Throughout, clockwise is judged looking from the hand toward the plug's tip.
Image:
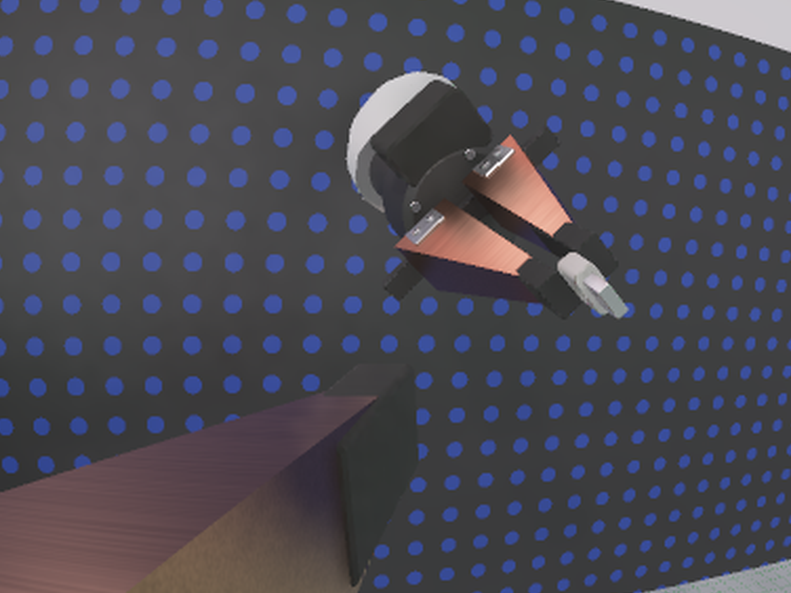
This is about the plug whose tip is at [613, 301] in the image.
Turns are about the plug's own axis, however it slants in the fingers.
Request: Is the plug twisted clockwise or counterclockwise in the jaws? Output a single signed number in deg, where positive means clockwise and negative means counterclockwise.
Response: -2
